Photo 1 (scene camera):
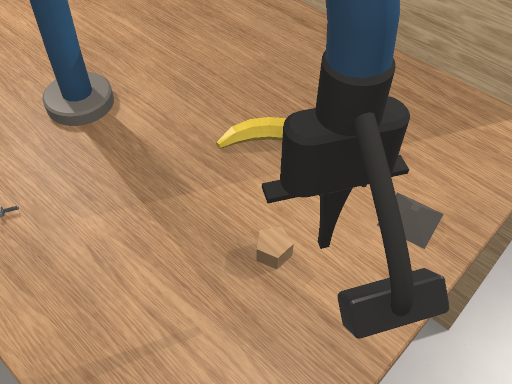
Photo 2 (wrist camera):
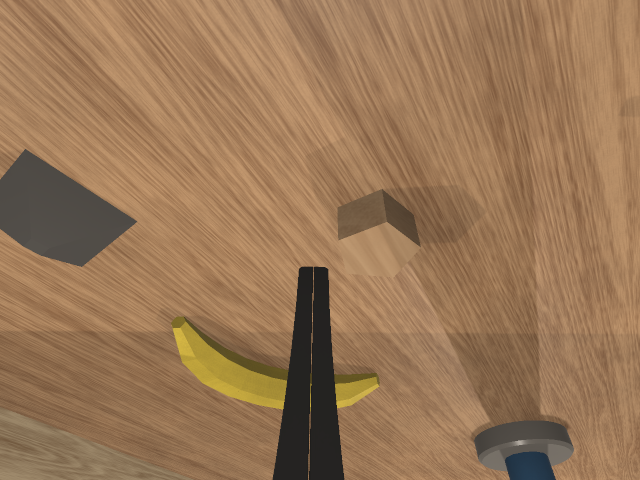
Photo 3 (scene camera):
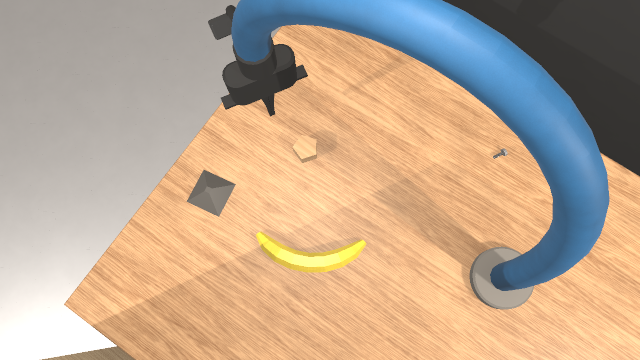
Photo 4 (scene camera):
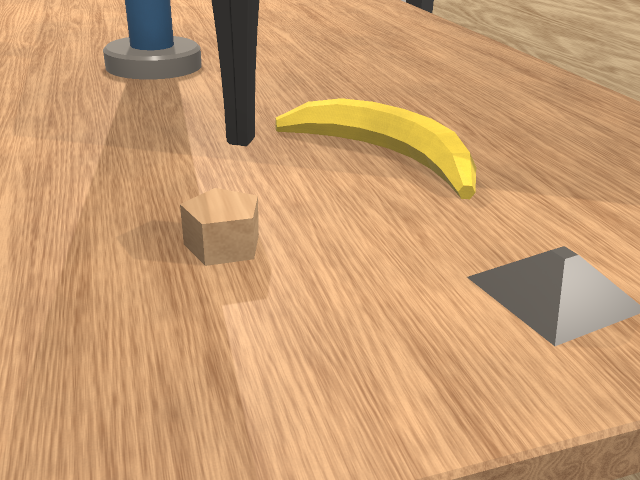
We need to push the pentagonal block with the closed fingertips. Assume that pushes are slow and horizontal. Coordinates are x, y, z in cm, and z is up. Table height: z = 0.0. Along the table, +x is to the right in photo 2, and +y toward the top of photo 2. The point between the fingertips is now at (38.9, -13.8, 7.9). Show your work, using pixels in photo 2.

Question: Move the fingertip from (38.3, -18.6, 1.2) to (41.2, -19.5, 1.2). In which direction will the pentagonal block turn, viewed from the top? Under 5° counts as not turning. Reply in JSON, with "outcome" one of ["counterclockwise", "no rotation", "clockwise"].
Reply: Center of mass: (375, 236)
Path: (304, 231) to (361, 245)
Looking along the push, its line passes 0.8 cm right of the center of mass.
Pushing on the right turns it counterclockwise.
Answer: {"outcome": "counterclockwise"}
